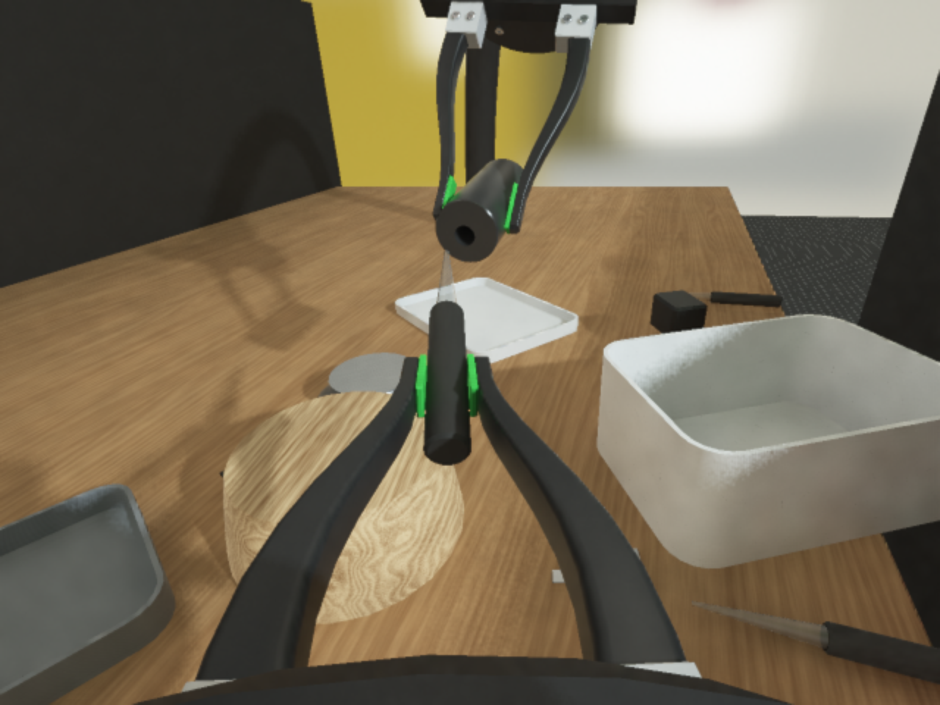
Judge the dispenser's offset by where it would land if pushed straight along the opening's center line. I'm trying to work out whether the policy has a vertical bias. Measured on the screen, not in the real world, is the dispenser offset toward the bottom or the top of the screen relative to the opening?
Top

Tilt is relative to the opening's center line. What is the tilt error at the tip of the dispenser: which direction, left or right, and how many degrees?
Left, 19.9°

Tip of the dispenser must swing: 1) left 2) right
2

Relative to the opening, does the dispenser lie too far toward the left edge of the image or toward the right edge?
It lies too far toward the right edge.
